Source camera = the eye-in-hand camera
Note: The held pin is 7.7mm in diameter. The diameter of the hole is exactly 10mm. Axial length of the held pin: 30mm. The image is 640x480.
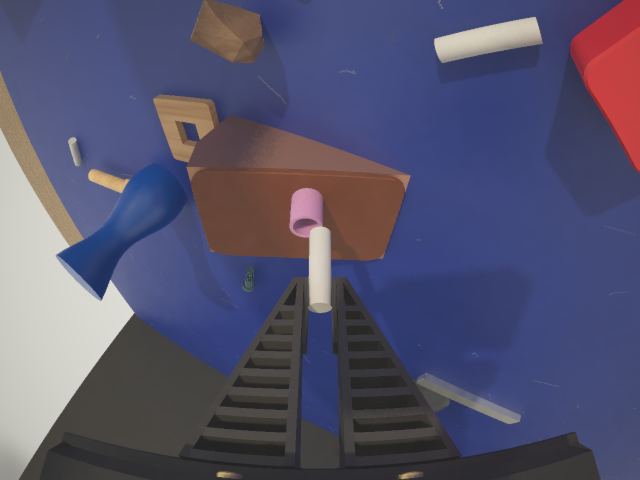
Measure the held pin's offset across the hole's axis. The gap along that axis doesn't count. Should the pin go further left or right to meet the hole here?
left
